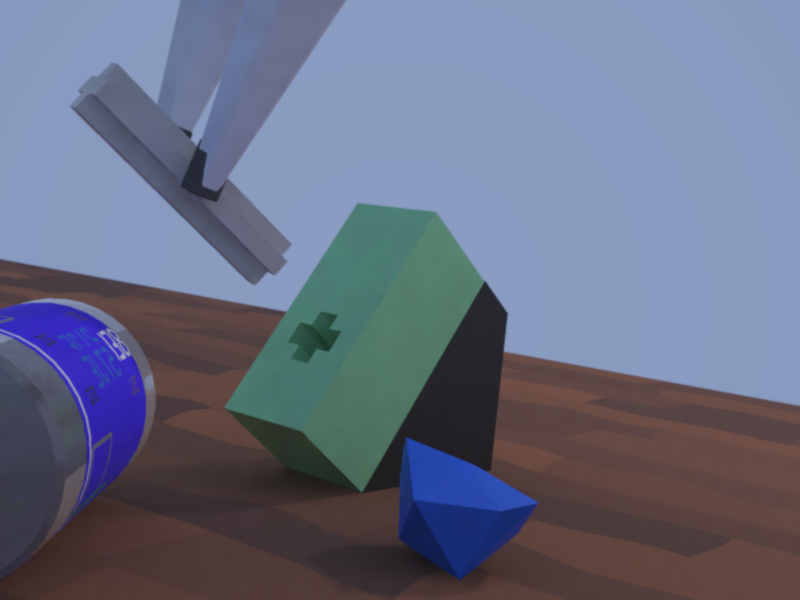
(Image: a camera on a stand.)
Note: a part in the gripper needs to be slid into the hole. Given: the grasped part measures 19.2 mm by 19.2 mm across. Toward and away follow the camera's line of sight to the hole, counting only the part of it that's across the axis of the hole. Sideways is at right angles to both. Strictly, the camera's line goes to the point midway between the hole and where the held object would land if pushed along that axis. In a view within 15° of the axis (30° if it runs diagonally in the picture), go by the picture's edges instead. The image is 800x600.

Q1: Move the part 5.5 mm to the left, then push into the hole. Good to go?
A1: No. Tilt the part's tail end 3° to the right and 10° toward the viewer, pivoting on its tip. Twist it 15° anticlockwise, as seen from its tail end. Then make that move, and slide it straight in.
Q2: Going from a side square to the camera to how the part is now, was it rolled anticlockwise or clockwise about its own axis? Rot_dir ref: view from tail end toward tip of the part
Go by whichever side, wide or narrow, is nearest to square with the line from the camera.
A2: Anticlockwise
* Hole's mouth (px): [314, 336]
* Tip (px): [269, 263]
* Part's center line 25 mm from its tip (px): [222, 215]
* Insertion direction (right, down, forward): [0.47, 0.60, 0.65]
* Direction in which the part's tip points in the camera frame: [0.59, 0.63, 0.51]
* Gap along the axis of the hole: 38.0 mm
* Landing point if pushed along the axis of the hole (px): [325, 326]
